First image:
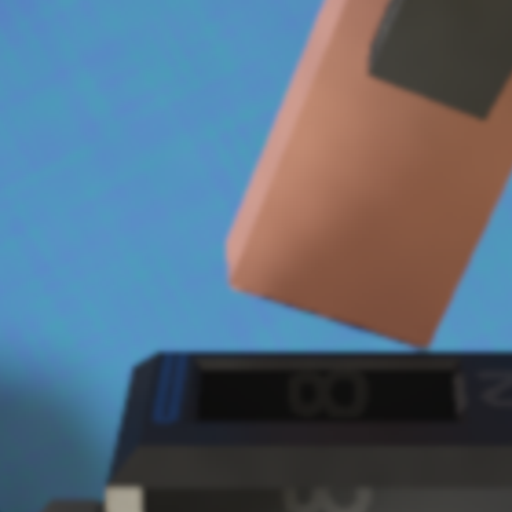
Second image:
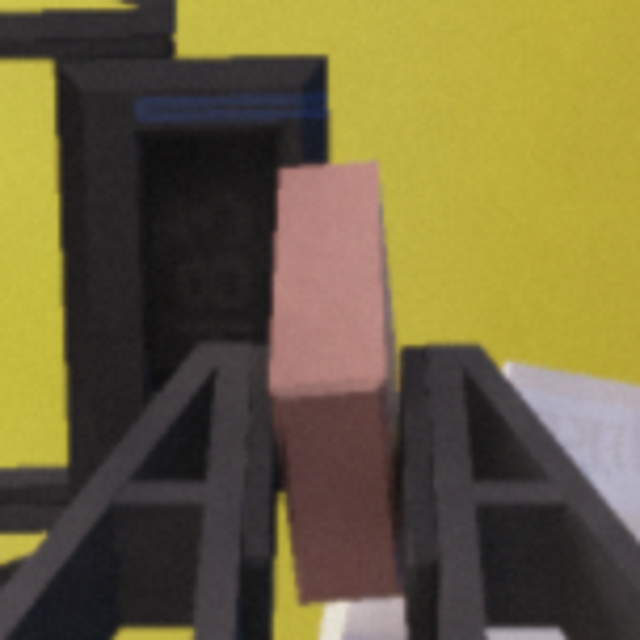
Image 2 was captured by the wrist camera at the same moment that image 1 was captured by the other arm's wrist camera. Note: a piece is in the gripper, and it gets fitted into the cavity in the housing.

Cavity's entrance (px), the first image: (327, 389)
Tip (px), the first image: (324, 301)
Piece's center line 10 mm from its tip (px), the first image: (371, 193)
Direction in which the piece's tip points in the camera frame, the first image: [-0.37, 0.80, 0.48]
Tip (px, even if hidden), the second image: (339, 262)
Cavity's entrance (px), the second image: (213, 264)
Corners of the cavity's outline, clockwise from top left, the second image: (143, 137), (275, 134), (282, 389), (151, 393)
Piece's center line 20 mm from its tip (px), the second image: (340, 395)
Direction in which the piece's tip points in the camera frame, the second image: [0.01, -0.50, 0.87]
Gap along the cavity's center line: 3.3 mm
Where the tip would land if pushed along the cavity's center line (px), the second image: (337, 258)
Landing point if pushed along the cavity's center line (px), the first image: (324, 338)

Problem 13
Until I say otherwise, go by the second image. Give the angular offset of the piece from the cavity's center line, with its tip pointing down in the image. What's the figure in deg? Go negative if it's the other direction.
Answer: -22

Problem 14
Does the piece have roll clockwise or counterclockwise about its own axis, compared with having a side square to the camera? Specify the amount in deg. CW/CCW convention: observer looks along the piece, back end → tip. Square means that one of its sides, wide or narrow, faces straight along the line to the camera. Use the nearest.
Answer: Counterclockwise, 6°

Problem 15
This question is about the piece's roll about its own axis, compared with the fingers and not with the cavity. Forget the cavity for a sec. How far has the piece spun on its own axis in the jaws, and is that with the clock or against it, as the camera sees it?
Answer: 6 degrees against the clock

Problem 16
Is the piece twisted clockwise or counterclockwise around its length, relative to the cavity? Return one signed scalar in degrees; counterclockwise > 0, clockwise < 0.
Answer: +5

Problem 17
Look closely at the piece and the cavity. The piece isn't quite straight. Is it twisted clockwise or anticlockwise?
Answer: anticlockwise

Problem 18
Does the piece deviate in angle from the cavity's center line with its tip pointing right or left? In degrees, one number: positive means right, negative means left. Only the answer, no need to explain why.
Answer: +3

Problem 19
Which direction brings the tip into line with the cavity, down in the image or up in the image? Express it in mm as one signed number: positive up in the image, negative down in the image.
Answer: -0.5

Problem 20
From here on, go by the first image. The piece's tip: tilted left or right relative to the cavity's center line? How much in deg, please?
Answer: Left, 22°

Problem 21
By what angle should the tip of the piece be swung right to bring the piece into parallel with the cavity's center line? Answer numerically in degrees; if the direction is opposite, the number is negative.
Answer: +22

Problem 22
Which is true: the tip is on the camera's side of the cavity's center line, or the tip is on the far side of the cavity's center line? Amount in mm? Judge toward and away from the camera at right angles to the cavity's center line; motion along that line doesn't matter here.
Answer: Far side, 9.6 mm
